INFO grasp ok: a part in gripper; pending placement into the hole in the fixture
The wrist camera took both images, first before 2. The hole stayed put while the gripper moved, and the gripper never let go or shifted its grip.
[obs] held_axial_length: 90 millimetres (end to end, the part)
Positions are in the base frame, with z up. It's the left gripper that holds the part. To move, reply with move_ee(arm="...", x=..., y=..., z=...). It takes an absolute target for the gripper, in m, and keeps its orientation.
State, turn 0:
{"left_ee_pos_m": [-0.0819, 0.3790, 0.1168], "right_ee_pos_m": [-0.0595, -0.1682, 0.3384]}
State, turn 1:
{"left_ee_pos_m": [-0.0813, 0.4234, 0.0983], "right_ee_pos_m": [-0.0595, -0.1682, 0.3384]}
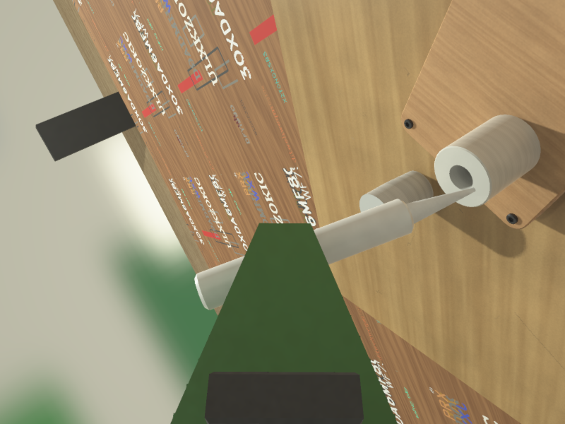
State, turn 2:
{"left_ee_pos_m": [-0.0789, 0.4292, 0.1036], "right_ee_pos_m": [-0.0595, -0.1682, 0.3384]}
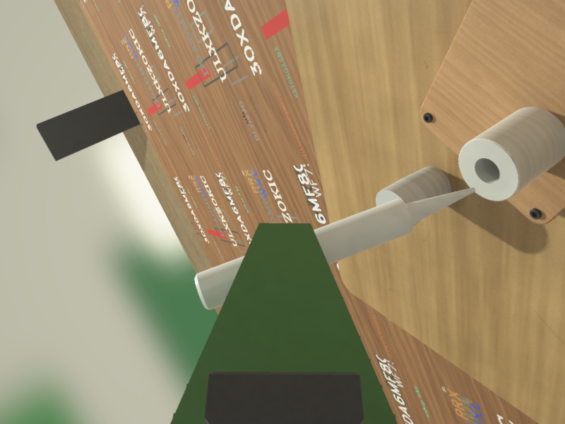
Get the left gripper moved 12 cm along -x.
move_ee(arm="left", x=-0.1989, y=0.4292, z=0.1036)
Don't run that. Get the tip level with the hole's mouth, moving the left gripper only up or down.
move_ee(arm="left", x=-0.0789, y=0.4292, z=0.0942)
